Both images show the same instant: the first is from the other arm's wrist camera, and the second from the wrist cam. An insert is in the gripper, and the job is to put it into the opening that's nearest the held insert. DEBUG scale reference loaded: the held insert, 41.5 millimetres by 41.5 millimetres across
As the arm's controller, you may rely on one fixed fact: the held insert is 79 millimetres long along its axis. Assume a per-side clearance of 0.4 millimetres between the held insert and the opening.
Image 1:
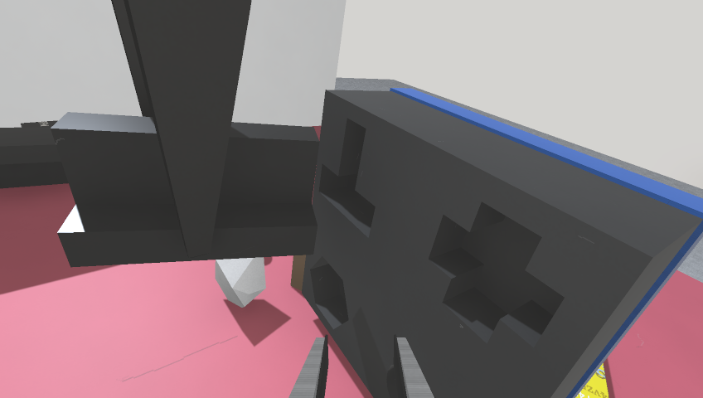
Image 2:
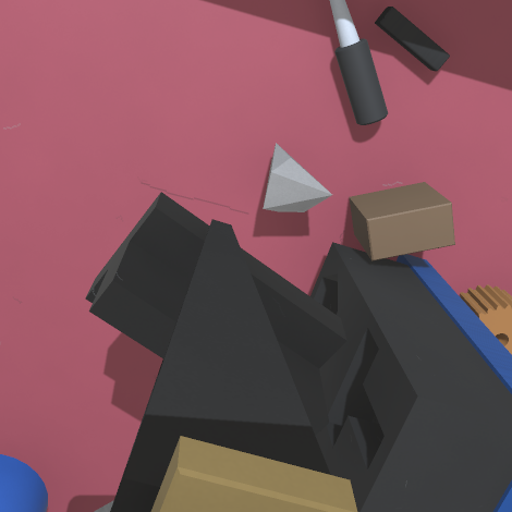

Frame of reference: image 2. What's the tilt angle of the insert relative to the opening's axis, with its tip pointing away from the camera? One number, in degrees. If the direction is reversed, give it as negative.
10
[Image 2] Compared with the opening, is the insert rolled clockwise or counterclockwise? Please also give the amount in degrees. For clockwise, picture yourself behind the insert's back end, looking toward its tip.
5 degrees clockwise
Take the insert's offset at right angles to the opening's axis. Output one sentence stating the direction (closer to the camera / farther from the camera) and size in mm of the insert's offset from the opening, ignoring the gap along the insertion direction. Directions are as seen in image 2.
The insert is 2.0 mm farther from the camera.
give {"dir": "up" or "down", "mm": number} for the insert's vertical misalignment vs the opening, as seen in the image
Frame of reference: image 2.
{"dir": "up", "mm": 1.5}
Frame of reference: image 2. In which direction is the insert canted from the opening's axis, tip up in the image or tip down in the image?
down
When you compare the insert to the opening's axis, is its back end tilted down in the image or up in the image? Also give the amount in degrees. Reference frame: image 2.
16 degrees up
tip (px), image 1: [310, 181]
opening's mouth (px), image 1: [348, 170]
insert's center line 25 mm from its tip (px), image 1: [246, 180]
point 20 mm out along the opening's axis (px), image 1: [306, 176]
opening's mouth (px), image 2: [359, 410]
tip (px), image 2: [309, 392]
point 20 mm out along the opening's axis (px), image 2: [304, 395]
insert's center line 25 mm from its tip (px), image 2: [251, 353]
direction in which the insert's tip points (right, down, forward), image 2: [0.80, 0.57, 0.20]
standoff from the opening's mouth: 17.8 mm
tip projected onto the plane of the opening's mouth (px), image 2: [357, 405]
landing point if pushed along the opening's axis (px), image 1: [347, 175]
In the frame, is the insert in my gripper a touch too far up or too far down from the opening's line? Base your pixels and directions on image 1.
down
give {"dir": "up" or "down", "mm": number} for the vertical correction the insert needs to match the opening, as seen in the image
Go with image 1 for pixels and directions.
{"dir": "up", "mm": 2.1}
